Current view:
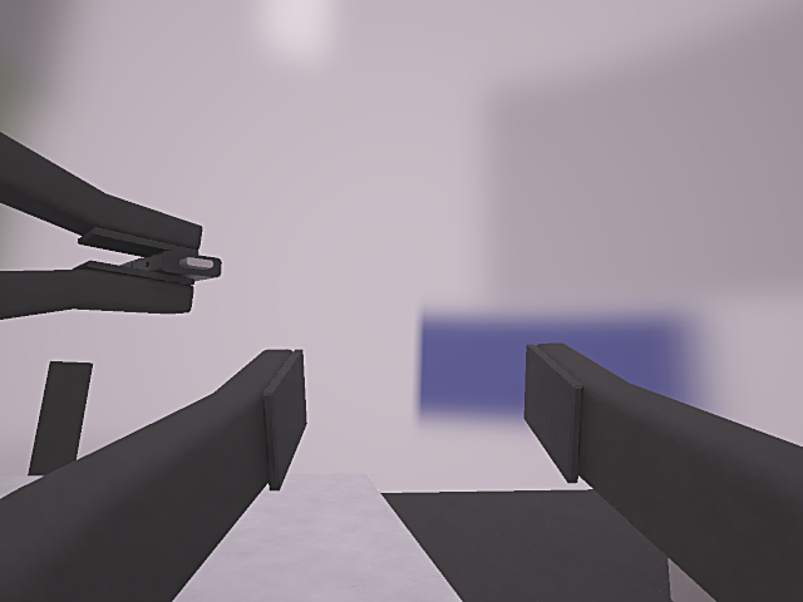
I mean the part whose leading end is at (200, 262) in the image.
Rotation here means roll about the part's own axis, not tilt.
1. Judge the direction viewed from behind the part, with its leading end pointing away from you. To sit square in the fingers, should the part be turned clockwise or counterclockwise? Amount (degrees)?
counterclockwise, 4°

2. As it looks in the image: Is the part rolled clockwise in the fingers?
no

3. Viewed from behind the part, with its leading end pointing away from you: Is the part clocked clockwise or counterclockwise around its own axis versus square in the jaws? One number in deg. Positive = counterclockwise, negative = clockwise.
-4
